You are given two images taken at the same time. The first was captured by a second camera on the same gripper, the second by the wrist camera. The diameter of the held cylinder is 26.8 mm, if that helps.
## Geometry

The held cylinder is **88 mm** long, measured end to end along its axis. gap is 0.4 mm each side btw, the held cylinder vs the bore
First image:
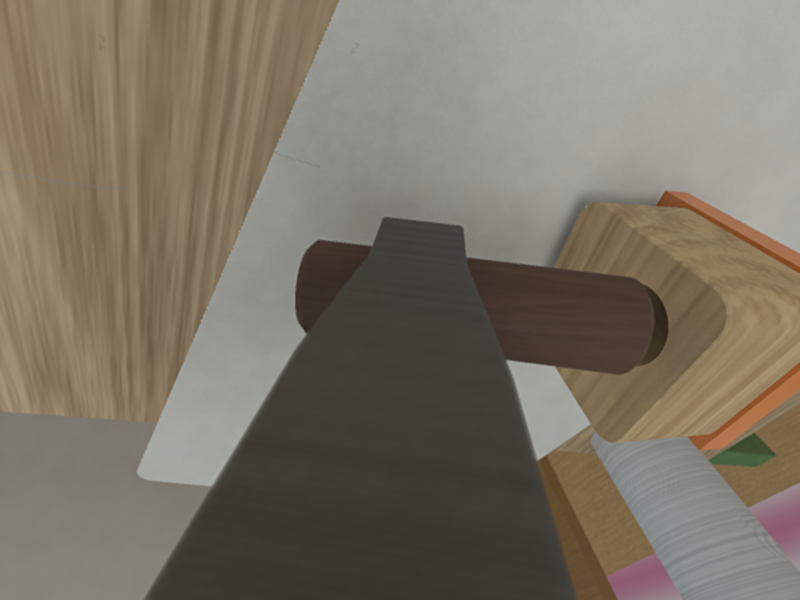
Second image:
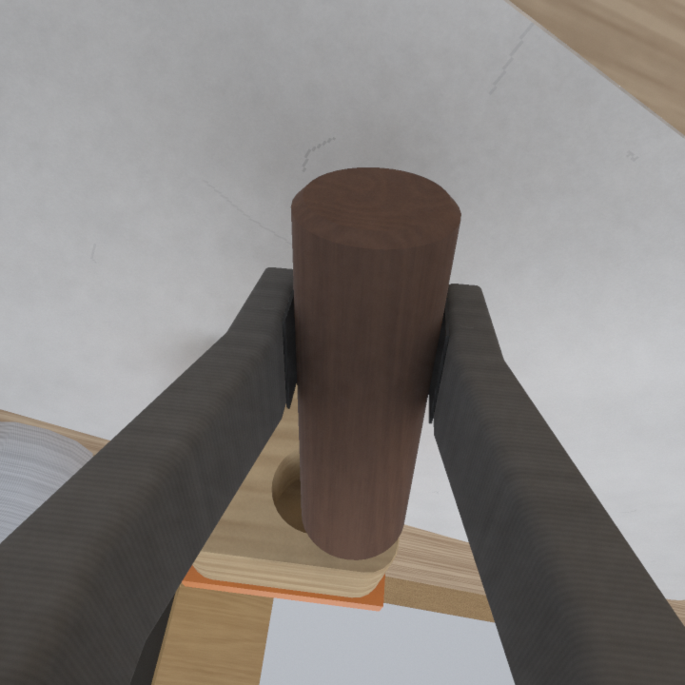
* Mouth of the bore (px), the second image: (318, 487)
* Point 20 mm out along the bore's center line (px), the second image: (320, 462)
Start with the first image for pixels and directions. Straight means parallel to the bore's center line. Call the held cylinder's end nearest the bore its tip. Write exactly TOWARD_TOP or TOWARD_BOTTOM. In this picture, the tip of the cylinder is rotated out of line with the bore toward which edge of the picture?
TOWARD_BOTTOM
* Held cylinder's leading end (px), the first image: (626, 326)
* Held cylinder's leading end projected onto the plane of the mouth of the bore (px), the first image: (675, 325)
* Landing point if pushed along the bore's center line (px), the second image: (348, 532)
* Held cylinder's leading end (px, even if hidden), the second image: (353, 515)
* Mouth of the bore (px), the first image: (628, 323)
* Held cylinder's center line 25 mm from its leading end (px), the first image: (533, 314)
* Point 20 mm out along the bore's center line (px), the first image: (575, 324)
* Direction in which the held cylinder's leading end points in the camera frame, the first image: [0.99, 0.12, -0.04]
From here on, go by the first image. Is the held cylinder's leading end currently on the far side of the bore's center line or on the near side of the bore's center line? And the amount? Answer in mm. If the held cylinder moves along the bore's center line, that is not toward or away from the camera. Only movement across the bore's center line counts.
15.7 mm to the near side
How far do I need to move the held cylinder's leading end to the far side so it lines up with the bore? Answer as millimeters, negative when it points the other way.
15.7
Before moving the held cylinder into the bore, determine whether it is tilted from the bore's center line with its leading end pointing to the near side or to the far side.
Near side
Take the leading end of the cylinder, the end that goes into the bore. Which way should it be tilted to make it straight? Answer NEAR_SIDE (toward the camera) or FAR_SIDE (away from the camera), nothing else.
FAR_SIDE
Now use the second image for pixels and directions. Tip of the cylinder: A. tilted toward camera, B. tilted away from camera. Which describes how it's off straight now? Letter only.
A
